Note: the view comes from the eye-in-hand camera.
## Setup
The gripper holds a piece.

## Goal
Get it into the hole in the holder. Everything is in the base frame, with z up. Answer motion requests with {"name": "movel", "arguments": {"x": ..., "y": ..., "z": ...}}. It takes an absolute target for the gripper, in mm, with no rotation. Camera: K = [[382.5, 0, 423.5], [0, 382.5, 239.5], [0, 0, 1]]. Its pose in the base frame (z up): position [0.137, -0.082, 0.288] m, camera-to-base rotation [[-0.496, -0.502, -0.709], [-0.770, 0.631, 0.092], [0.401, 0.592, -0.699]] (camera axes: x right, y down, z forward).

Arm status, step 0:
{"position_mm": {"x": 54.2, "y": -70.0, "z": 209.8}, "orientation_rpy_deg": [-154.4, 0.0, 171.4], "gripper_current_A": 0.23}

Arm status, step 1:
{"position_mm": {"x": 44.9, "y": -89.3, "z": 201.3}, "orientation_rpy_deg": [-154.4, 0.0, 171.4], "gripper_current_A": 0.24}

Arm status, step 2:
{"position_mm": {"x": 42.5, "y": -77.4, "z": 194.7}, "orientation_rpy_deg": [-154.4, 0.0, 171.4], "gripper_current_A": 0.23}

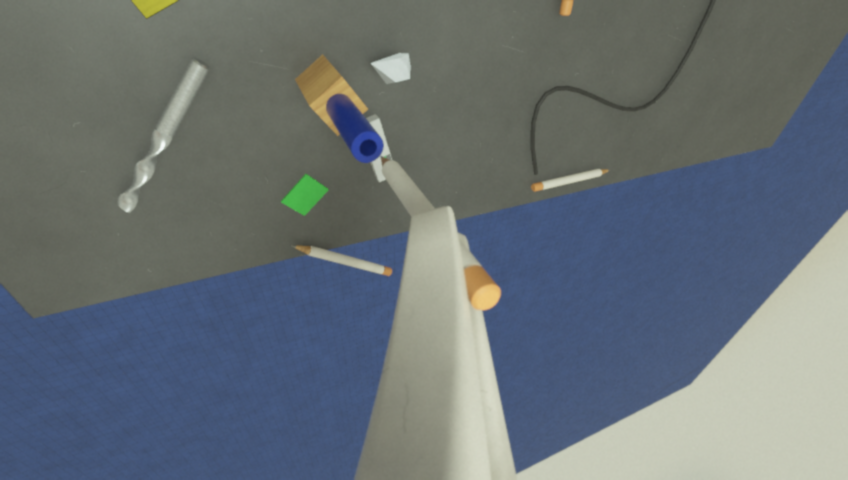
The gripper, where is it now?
{"x": 42.5, "y": -77.4, "z": 194.7}
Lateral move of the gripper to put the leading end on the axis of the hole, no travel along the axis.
{"name": "movel", "arguments": {"x": 46.4, "y": -75.0, "z": 194.7}}
